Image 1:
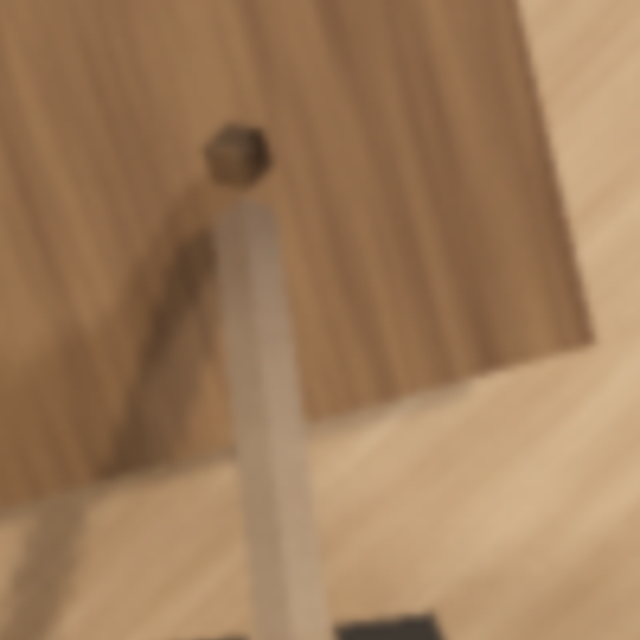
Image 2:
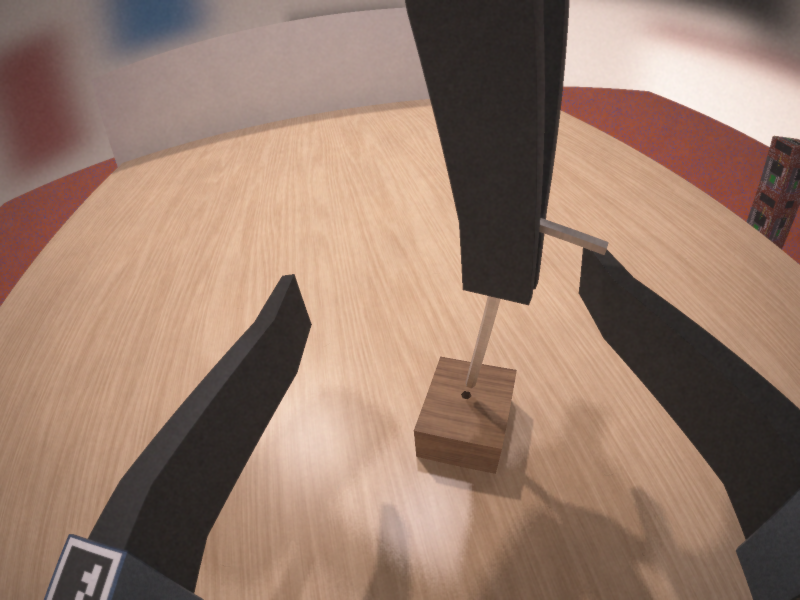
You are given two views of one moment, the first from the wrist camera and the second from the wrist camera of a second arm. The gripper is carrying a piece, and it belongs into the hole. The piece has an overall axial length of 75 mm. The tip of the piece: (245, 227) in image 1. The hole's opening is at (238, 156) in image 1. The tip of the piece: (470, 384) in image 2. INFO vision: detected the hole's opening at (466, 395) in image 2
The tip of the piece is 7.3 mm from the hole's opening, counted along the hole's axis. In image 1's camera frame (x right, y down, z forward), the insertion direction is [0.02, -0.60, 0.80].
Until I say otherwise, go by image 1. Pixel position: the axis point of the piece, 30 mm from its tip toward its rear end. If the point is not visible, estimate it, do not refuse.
(282, 545)

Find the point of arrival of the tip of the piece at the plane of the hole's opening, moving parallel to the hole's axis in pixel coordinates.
(242, 176)

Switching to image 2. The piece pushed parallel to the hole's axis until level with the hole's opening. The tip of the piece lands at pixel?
(469, 395)

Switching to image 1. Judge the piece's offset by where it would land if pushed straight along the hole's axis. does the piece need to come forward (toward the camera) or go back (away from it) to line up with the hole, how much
forward, 1 mm

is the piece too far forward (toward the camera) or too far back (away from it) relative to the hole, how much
too far back, 1 mm

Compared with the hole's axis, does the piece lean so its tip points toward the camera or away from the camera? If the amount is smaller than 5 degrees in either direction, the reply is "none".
toward

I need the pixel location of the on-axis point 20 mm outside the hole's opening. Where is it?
(247, 303)

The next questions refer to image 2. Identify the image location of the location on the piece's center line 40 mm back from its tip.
(491, 307)

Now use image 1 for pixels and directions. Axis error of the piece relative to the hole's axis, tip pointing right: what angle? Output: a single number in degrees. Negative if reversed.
-1
